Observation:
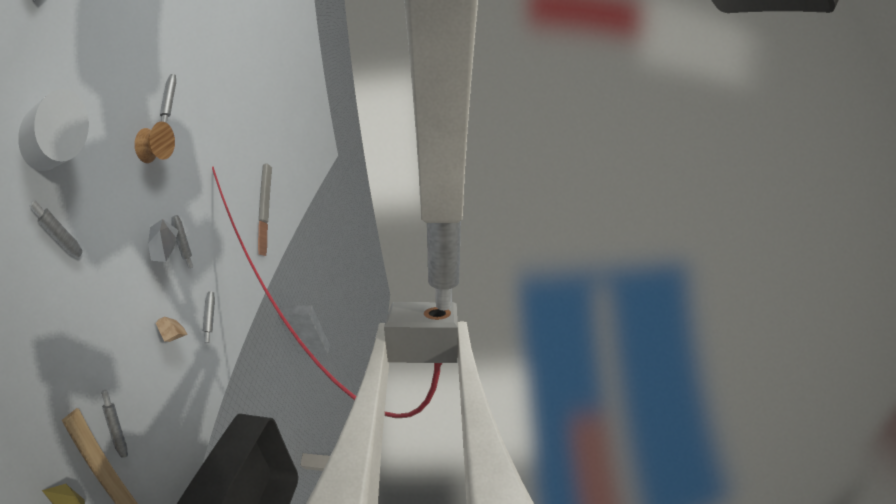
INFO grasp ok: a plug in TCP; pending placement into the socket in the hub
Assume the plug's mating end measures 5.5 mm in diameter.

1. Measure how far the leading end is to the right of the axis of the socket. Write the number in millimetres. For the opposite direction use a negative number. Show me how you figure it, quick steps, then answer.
Leading end at (443, 307), socket at (437, 313)
Gap along the axis ≈ 2.4 mm
Pushed straight in, it lands at (443, 313)
Its miss has a component of 6.4 px to the right
Scale that way ≈ 2.86 px/mm
Offset = 6.4 / 2.86 = 2.2 mm
=> 2.2
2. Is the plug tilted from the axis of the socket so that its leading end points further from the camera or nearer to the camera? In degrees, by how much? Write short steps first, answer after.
If it were straight, the plug would be seen about 63° from end-on
It's seen about 52° from end-on
Its rear end leans 63 - 52 = 11° nearer to the camera, so its leading end points further from the camera
=> Further, 11 degrees
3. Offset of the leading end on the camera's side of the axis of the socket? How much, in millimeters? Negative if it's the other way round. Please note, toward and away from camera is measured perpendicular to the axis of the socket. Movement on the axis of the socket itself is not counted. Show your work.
Leading end at (443, 307), socket at (437, 313)
Gap along the axis ≈ 2.4 mm
Pushed straight in, it lands at (443, 313)
Its miss has a component of 0.1 px nearer to the camera
Scale that way ≈ 1.33 px/mm
Offset = 0.1 / 1.33 = 0.1 mm
=> 0.1
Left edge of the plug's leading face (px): (438, 307)
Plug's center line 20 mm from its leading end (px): (443, 257)
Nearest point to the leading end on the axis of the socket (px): (437, 307)
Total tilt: 11 degrees
